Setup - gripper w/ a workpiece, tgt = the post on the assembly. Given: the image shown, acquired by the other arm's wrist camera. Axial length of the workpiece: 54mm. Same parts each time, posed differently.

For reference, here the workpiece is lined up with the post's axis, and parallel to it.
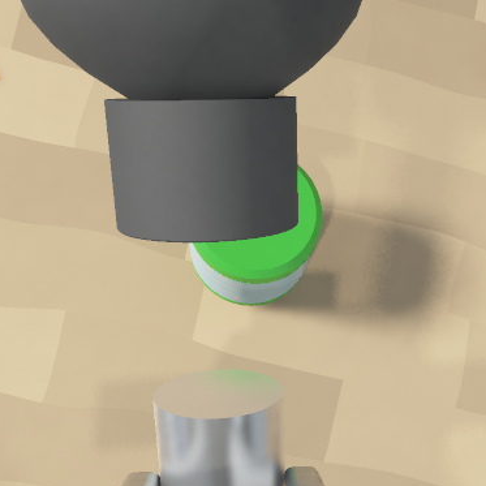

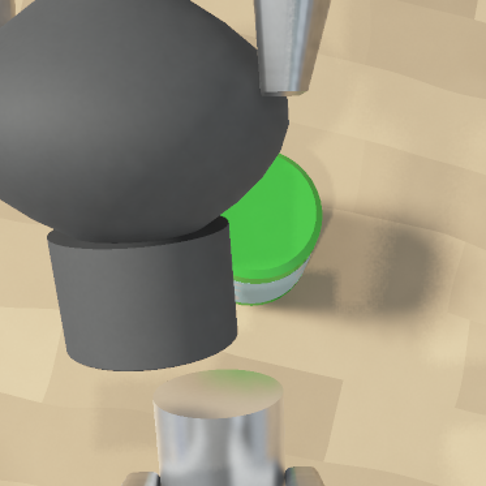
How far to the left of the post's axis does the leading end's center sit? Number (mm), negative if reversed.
+11
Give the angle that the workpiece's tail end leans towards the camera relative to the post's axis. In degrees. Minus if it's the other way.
+2

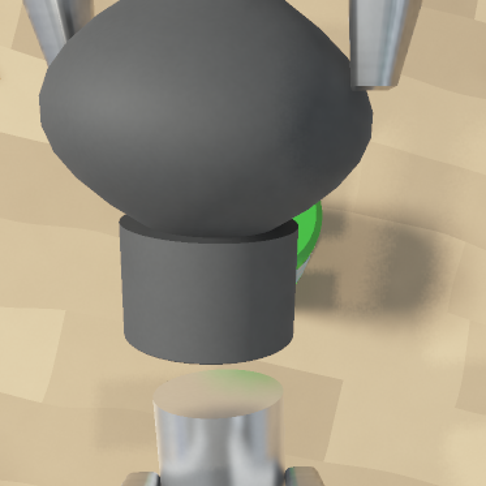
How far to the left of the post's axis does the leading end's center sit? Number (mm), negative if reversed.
+1
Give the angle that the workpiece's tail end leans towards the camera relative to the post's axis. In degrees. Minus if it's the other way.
+3

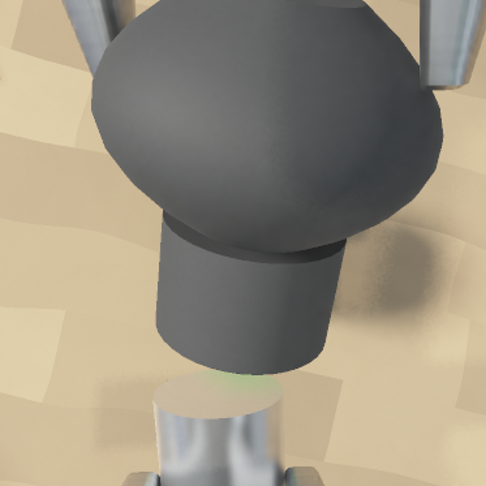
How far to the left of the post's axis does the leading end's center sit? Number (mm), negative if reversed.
-5
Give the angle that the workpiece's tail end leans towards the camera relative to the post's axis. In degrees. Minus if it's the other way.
+13

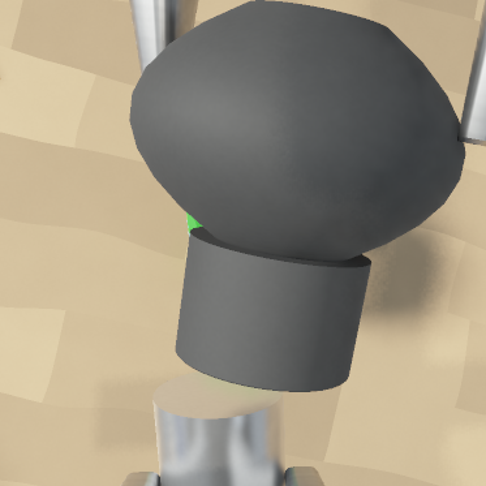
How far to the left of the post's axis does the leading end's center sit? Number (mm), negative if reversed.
-8
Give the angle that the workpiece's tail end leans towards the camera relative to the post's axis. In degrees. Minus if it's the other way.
-2

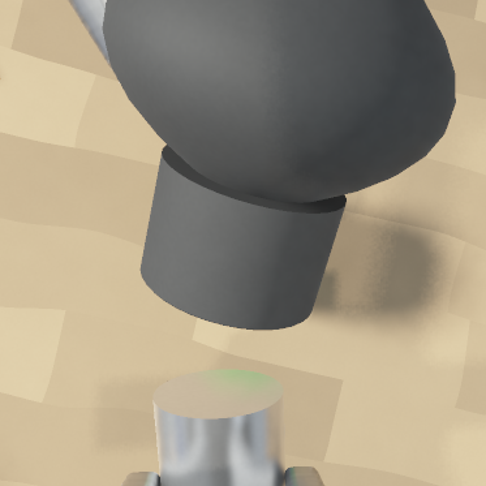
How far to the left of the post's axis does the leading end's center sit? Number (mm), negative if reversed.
-3
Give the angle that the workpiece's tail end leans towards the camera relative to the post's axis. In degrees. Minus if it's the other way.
+11
